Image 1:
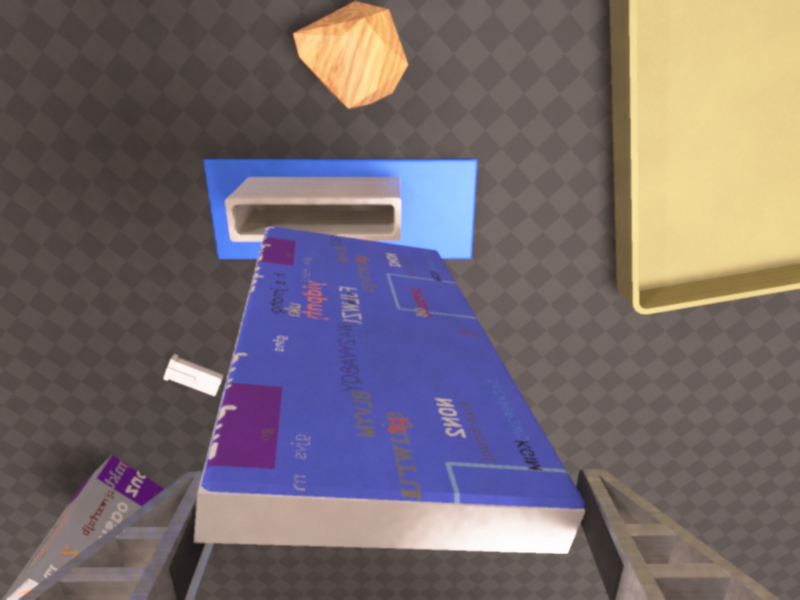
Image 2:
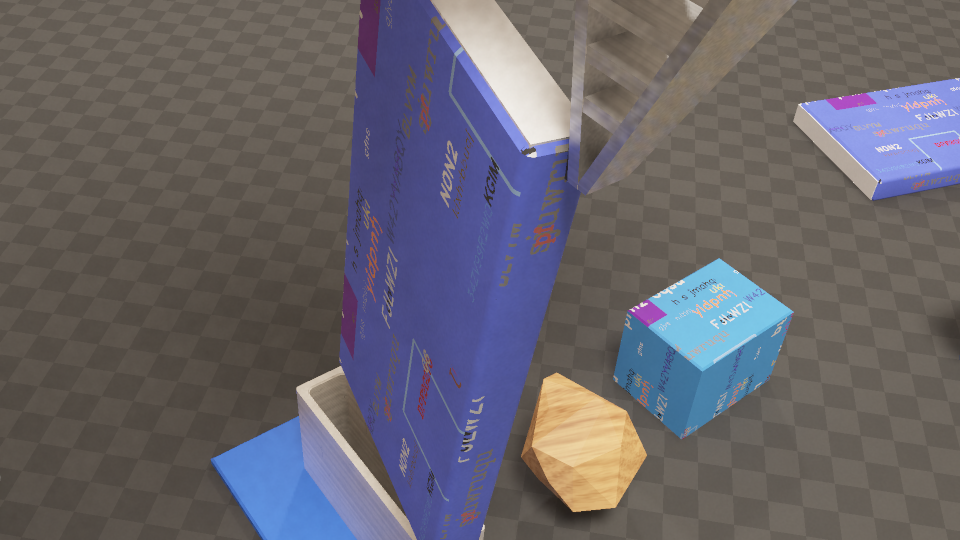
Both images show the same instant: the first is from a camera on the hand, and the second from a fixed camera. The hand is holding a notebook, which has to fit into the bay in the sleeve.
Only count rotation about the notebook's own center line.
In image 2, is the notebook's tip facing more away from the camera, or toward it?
away
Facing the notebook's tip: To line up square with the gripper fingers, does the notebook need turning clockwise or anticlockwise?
clockwise
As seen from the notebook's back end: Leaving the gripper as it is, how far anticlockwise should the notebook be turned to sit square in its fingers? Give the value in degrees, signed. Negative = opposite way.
11
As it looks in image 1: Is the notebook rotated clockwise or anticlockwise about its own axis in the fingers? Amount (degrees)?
11° clockwise
